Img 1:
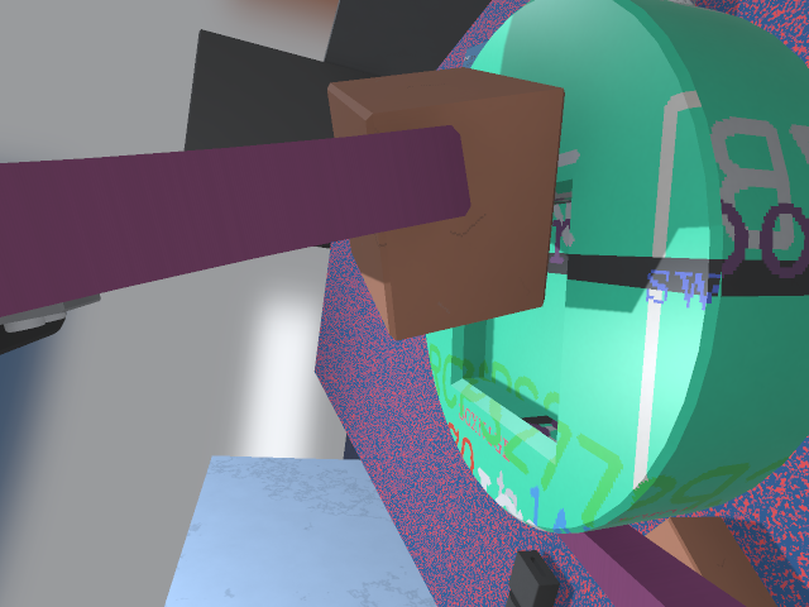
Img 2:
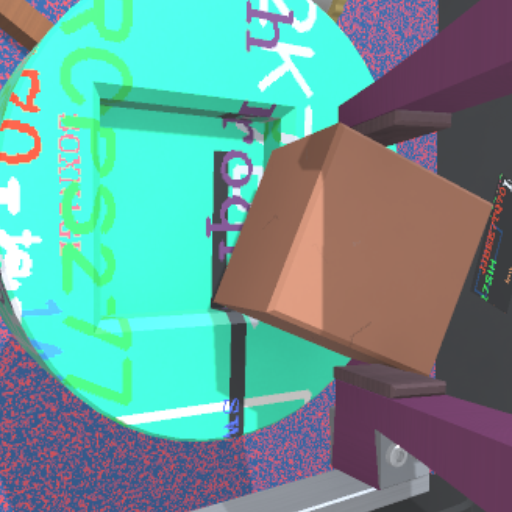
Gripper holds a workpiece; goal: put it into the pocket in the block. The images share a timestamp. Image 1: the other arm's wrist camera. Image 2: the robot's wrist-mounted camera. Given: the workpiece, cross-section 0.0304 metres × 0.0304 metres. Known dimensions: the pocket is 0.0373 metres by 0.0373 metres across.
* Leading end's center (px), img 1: [505, 179]
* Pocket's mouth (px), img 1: [496, 308]
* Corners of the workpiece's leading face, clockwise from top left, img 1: [469, 71], [565, 93], [544, 298], [469, 229]
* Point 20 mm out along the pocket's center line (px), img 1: [391, 310]
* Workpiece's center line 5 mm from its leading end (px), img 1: [476, 184]
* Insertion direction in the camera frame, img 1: [0.96, -0.01, 0.28]
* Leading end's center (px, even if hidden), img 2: [309, 256]
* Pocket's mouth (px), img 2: [201, 213]
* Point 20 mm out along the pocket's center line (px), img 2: [268, 210]
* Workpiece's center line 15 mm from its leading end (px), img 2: [353, 256]
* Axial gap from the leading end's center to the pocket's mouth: 3.6 mm
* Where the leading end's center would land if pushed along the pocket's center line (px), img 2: [296, 256]
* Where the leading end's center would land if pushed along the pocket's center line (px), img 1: [524, 180]
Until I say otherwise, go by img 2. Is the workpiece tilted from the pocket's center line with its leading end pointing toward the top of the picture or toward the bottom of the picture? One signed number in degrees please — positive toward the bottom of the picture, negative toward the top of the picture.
+3
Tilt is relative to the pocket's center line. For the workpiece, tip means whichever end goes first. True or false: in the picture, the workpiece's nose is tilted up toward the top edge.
False
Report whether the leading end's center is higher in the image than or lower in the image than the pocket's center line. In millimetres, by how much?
7.6 mm lower
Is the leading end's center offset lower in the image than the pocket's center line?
Yes
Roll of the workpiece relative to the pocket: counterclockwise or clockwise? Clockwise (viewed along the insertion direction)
Clockwise
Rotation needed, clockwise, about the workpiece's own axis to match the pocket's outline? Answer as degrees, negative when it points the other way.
-23
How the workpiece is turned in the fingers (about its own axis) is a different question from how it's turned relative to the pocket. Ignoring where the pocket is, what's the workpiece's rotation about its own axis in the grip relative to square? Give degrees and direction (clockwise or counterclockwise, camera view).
23° clockwise
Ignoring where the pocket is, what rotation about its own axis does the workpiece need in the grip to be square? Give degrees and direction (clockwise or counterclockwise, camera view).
23° counterclockwise
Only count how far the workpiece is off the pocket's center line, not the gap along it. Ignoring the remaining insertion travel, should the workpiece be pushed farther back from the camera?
No.
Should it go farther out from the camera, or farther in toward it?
Farther in toward the camera, 22.2 mm.
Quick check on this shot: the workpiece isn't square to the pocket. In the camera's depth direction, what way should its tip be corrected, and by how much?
Toward the camera, 12°
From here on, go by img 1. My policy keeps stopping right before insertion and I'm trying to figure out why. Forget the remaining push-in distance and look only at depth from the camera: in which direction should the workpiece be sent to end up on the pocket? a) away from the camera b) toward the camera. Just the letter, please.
a
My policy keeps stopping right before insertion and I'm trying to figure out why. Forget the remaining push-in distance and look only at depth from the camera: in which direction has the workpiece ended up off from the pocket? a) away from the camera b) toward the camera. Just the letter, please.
b
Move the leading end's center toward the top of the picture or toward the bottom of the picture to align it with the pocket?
Down
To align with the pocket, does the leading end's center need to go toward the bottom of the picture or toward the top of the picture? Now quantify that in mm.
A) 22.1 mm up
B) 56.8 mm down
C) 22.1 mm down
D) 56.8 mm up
C
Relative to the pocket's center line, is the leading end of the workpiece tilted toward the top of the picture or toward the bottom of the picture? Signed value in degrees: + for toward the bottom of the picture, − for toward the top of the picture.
-12
